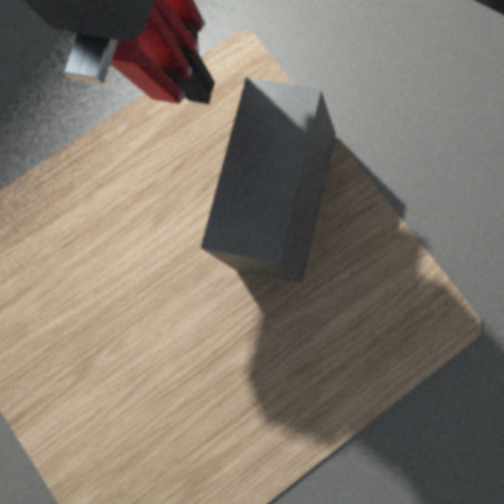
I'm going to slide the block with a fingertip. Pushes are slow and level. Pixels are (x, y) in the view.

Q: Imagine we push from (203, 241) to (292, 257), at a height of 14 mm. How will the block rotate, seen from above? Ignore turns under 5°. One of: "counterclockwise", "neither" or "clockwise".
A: counterclockwise
